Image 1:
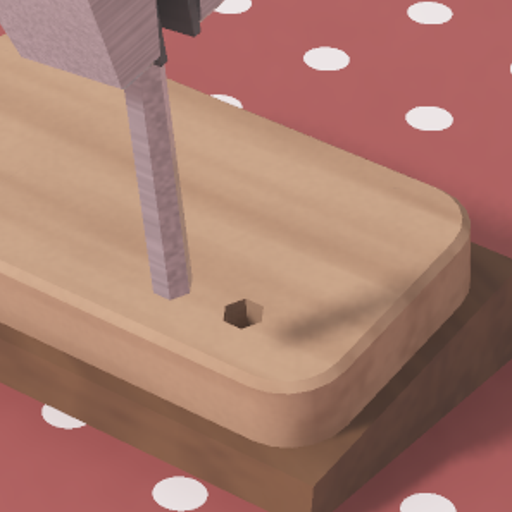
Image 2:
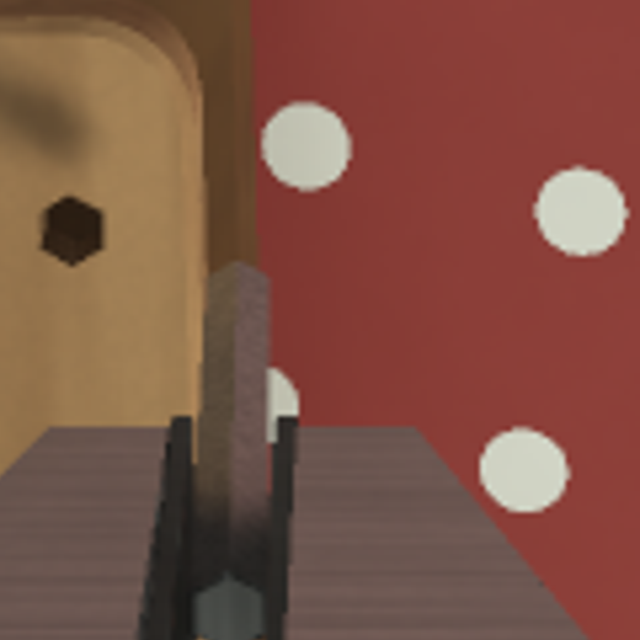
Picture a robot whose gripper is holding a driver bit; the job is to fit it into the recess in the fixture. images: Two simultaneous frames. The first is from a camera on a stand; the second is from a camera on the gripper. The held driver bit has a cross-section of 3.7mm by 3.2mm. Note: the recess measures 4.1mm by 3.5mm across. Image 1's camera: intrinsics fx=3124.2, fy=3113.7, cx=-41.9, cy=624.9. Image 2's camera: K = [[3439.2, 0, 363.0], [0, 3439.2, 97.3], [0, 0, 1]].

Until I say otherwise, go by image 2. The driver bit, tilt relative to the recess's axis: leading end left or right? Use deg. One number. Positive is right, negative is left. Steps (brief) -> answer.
Leading end at (238, 293)
30 mm back along its center line: (232, 529)
If it were straight, that would be at (217, 514)
The difference has a component of 16.6 px right
At about 23.59 px/mm, that's 16.6 / 23.59 = 0.7 mm
Its back end leans asin(0.7 / 30) = 1° that way, so its leading end points left
Answer: -1
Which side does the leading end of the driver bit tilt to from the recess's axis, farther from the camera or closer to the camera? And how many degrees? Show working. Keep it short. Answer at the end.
Leading end at (238, 293)
30 mm back along its center line: (232, 529)
If it were straight, that would be at (217, 514)
The difference has a component of 11.9 px farther from the camera
At about 22.06 px/mm, that's 11.9 / 22.06 = 0.5 mm
Its back end leans asin(0.5 / 30) = 1° that way, so its leading end points closer to the camera
Answer: closer, 1°
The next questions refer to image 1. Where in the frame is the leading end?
(173, 287)
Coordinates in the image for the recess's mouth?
(243, 313)
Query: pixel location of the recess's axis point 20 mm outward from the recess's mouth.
(231, 147)
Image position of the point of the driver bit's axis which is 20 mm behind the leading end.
(149, 112)
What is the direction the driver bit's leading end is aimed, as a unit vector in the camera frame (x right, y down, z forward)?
[0.15, 0.65, 0.75]
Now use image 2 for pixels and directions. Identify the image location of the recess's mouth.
(71, 230)
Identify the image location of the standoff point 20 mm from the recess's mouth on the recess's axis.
(40, 353)
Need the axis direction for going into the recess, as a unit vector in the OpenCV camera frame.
[-0.01, -0.26, 0.97]
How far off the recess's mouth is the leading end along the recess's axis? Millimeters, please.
10.6 mm
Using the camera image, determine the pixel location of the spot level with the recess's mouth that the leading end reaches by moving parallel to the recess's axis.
(243, 231)
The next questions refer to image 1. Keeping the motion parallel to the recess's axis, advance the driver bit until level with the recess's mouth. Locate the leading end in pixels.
(181, 373)
